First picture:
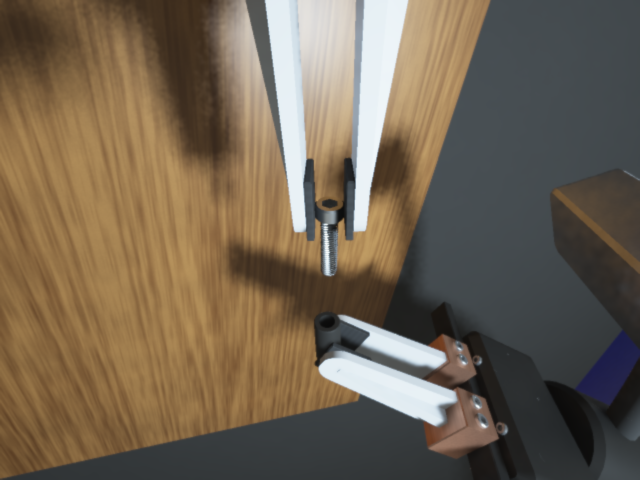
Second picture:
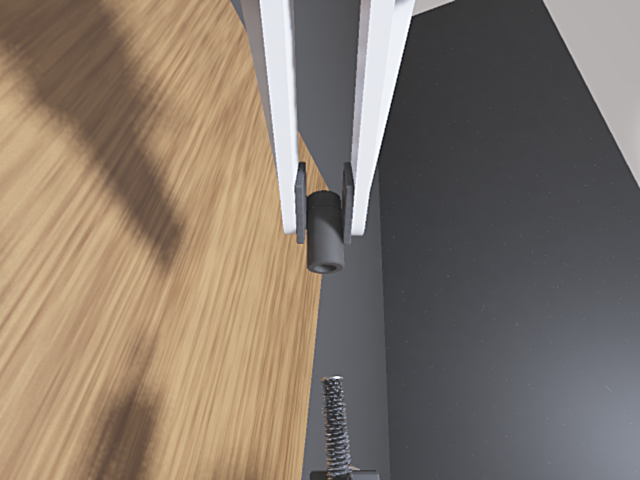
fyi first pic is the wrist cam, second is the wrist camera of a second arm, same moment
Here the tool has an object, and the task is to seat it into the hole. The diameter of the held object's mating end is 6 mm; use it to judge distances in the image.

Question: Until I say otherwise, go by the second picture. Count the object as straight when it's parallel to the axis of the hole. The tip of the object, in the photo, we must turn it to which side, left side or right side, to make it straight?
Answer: right
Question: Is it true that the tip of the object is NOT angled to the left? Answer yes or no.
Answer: no
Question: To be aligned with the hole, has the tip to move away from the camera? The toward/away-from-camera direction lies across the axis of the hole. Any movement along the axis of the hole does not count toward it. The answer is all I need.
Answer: yes
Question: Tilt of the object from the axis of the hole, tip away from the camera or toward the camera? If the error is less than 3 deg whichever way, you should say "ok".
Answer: ok
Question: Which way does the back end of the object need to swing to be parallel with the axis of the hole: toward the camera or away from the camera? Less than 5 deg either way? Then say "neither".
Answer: neither
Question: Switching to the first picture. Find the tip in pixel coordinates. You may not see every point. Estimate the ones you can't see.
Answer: (328,270)
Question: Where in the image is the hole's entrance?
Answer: (327,321)
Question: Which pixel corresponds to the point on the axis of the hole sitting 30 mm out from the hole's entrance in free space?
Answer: (325,268)
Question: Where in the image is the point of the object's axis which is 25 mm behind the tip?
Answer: (329,214)
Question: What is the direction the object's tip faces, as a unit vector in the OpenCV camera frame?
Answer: [0.01, 0.77, 0.64]
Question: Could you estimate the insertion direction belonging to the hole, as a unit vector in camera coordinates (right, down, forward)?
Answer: [0.03, 0.80, 0.60]
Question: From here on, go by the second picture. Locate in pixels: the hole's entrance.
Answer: (325,268)
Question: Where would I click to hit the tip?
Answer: (331,377)
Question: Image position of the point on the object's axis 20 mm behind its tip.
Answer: (339,472)
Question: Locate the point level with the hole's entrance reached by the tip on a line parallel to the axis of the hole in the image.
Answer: (328,267)
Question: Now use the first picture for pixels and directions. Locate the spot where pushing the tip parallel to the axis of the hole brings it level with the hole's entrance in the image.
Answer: (329,322)
